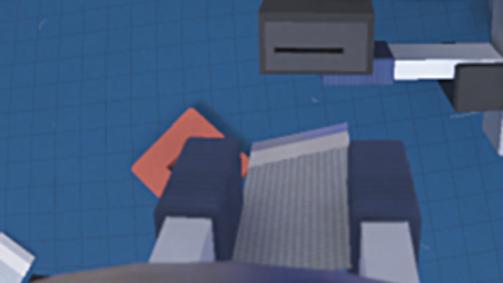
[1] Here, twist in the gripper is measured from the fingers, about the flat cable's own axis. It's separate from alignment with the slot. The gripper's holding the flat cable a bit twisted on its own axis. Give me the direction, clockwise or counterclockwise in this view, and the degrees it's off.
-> Counterclockwise, 14.4°
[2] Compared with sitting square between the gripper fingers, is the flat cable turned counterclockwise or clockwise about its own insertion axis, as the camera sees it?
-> Counterclockwise
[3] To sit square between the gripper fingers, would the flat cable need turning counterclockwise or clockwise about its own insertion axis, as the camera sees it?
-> Clockwise
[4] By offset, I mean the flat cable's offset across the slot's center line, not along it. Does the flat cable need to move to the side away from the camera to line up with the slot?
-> Yes
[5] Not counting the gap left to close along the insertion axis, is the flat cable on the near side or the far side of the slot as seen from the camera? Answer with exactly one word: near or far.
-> near
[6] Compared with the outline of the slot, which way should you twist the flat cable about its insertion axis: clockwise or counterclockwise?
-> Twist it clockwise.
